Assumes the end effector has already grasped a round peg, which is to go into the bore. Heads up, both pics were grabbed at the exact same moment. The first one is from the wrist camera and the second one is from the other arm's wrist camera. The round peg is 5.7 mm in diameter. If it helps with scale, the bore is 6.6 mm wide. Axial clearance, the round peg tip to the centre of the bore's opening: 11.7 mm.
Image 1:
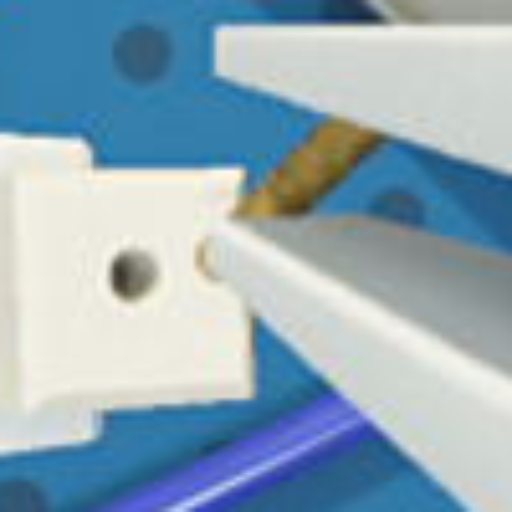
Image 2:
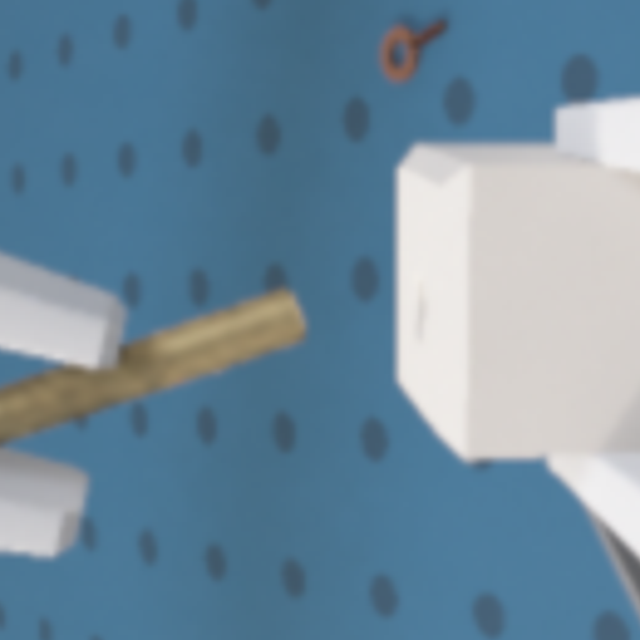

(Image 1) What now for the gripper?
Swing the round peg's tail end 19 degrees toward the bottom of the picture, pivoting on its tip. Move the round peg 1 mm toward the bottom of the picture and 5 mm toward the viewer. Then guide it straight in.
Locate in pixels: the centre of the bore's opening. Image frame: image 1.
(136, 276)
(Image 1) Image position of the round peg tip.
(216, 261)
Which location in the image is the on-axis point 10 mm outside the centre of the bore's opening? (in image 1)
(172, 274)
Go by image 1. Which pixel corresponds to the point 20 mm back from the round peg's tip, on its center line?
(288, 192)
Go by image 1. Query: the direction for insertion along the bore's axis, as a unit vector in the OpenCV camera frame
[-0.36, 0.20, 0.91]
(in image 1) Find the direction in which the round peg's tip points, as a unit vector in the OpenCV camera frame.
[-0.30, 0.51, 0.80]
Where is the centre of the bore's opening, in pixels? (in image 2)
(418, 306)
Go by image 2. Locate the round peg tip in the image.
(298, 312)
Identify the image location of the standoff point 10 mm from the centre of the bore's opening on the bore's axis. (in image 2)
(320, 307)
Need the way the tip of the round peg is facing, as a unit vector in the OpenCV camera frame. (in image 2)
[0.93, -0.32, 0.21]
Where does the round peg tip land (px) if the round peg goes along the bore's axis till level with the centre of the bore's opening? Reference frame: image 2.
(411, 311)
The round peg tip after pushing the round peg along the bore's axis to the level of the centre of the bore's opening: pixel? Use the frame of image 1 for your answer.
(173, 264)
